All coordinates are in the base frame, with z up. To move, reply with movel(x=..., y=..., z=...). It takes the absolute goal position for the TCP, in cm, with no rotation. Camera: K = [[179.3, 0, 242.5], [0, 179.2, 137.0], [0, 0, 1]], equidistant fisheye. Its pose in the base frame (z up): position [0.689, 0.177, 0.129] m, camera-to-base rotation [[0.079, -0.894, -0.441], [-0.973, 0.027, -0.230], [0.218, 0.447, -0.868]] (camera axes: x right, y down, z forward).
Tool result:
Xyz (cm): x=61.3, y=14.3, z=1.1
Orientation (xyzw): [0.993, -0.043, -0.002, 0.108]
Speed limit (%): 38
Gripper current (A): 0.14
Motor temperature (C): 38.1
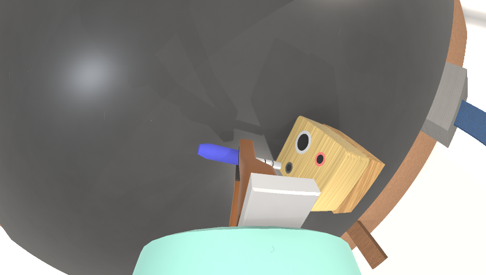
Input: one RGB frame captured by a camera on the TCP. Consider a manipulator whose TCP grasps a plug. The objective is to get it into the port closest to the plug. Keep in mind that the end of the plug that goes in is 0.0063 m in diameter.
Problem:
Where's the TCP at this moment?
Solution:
x=61.3, y=14.3, z=1.1
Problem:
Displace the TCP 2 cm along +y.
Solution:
movel(x=61.3, y=16.3, z=1.1)
